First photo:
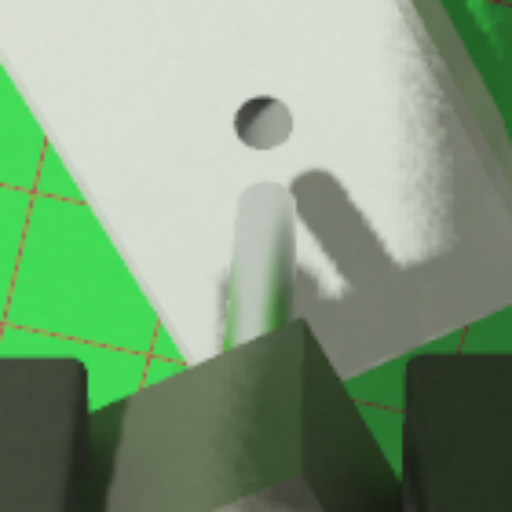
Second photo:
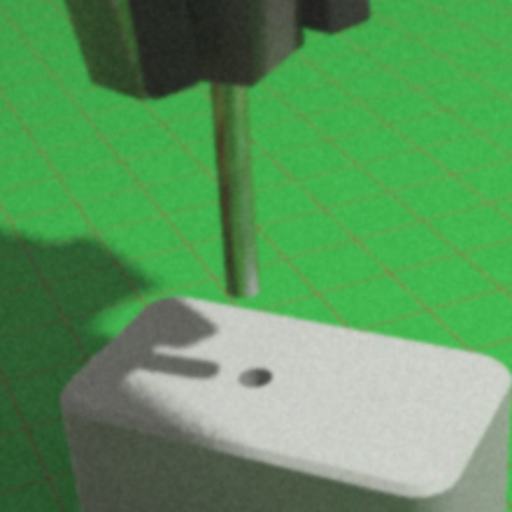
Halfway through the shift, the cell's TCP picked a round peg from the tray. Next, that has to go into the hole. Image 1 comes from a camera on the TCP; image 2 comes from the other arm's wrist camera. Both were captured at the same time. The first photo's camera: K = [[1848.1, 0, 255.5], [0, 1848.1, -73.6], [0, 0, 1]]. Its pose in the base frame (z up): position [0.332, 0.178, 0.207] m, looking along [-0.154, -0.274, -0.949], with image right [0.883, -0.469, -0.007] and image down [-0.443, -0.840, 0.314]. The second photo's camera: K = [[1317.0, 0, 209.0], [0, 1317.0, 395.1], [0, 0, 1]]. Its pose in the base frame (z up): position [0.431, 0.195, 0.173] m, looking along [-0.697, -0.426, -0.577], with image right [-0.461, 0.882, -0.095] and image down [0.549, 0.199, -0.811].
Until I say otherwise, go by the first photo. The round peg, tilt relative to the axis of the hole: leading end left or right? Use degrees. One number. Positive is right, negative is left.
1.4
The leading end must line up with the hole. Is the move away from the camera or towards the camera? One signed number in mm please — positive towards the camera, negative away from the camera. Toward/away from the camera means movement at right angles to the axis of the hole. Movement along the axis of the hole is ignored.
0.6
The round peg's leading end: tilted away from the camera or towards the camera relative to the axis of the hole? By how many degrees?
towards, 0.1 deg
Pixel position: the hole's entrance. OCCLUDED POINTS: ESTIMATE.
(263, 124)
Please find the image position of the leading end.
(266, 208)
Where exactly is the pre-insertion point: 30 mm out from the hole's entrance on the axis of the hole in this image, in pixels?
(262, 317)
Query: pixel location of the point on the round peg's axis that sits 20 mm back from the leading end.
(258, 355)
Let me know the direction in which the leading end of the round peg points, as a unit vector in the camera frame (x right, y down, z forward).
[0.03, -0.32, 0.95]
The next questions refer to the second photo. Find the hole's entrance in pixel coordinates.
(255, 377)
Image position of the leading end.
(243, 289)
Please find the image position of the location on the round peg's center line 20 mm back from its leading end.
(232, 145)
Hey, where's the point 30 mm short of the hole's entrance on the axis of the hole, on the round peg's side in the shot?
(236, 175)
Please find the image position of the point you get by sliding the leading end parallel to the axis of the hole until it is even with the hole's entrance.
(251, 376)
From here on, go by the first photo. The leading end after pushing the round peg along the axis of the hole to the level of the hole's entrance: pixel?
(266, 130)
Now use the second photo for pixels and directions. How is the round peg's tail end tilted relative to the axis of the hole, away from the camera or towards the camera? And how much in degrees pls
away, 0.8 deg
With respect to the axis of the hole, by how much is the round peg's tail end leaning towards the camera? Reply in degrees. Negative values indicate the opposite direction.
-0.8
